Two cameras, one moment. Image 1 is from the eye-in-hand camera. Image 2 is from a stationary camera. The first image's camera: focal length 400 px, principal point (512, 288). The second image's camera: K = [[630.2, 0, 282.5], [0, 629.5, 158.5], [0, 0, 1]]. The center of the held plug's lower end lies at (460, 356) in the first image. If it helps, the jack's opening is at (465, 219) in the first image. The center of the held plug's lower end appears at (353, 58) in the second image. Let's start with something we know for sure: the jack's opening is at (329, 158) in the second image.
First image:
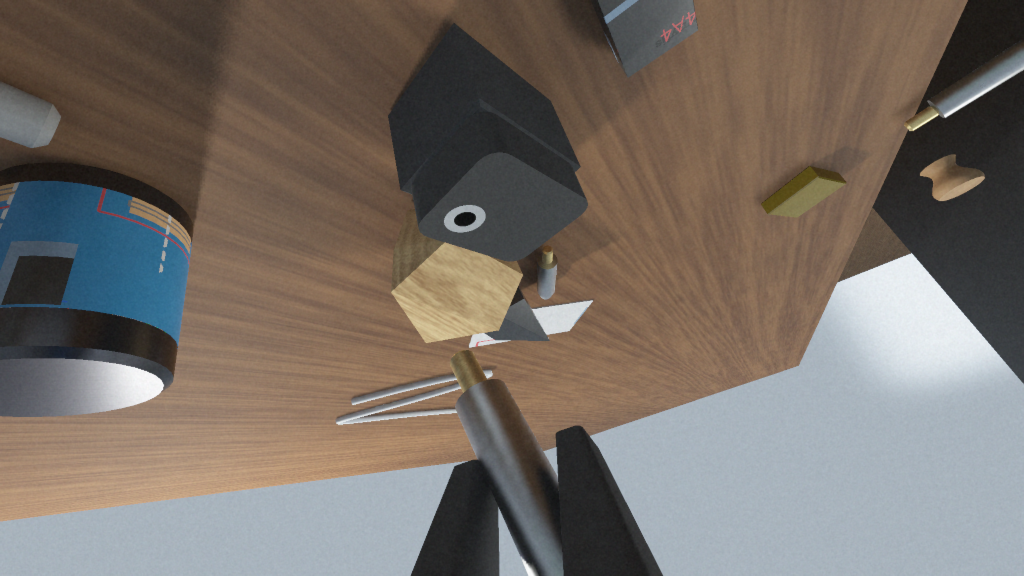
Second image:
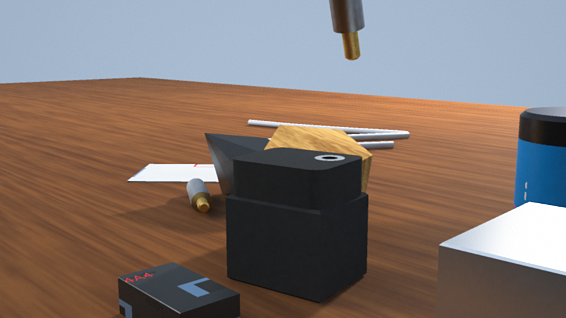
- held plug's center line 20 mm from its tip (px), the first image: (500, 436)
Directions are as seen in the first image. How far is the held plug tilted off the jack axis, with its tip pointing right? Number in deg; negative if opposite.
-13
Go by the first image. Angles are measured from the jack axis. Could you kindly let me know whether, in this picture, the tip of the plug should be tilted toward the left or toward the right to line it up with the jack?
The tip should be tilted toward the right.
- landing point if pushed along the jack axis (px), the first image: (433, 227)
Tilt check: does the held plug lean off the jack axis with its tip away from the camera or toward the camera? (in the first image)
away
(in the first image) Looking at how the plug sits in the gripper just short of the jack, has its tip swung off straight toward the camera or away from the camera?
Its tip has swung 16° away from the camera.
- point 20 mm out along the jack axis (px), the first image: (482, 286)
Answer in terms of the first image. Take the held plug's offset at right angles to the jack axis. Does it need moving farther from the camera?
No.
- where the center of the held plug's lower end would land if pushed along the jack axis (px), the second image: (351, 156)
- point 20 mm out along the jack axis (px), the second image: (330, 101)
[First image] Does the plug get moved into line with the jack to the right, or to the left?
right
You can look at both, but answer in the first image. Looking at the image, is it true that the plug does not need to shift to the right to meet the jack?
No
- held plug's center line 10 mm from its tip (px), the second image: (349, 30)
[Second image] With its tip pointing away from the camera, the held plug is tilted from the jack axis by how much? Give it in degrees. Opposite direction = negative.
19
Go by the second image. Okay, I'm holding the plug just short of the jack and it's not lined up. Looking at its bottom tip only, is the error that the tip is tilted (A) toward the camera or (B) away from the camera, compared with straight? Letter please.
B
